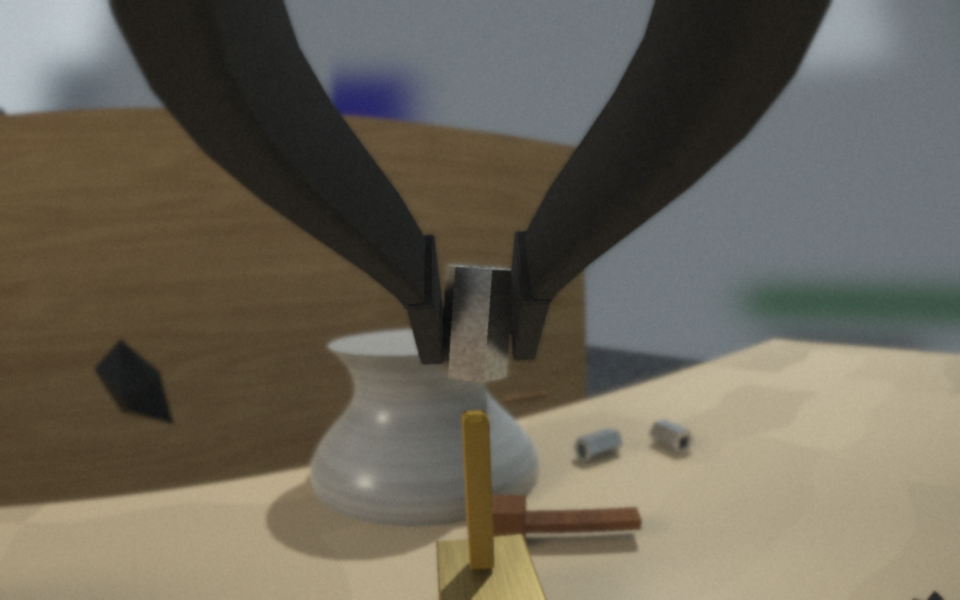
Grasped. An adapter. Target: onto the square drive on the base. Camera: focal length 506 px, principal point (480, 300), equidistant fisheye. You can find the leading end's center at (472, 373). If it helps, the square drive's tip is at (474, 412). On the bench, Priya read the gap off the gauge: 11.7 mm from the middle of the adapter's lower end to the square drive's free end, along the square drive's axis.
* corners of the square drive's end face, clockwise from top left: (463, 410), (484, 409), (486, 415), (464, 416)
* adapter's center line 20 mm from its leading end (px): (479, 281)
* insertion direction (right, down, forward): [0.04, 1.00, 0.07]
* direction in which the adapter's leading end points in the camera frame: [-0.07, 0.99, 0.10]
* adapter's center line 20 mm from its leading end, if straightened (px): (468, 281)

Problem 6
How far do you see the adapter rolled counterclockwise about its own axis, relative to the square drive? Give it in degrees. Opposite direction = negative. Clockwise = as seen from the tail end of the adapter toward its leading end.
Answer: 12.7

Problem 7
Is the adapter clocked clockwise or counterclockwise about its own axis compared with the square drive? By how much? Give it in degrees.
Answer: counterclockwise, 12.7°

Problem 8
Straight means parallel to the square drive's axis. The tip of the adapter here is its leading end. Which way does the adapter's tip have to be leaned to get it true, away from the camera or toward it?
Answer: Toward

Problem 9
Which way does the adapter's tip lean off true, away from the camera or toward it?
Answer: Away

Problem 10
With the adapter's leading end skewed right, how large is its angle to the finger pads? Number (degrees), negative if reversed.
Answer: -6.2

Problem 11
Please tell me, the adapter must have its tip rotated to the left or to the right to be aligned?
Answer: To the right.

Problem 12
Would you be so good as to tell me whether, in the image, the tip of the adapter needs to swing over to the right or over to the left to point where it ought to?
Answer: It needs to swing 6.2° over to the right.

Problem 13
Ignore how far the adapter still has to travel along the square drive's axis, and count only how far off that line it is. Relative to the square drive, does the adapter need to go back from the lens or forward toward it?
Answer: Back from the lens, 10 mm.

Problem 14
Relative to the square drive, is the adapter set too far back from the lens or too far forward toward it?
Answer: Too far forward toward the lens, 10 mm.
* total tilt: 6.5°
